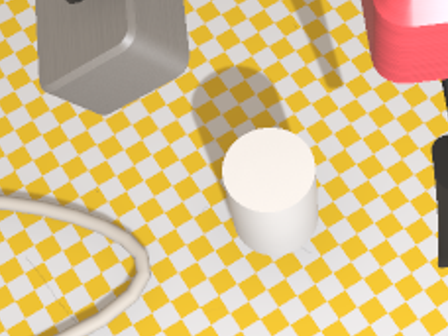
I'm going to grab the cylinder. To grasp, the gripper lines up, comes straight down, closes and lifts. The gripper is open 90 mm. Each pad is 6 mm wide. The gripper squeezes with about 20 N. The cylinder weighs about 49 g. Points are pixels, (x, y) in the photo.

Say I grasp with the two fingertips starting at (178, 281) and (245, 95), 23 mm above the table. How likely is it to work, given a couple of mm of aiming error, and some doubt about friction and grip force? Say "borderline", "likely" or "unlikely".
unlikely
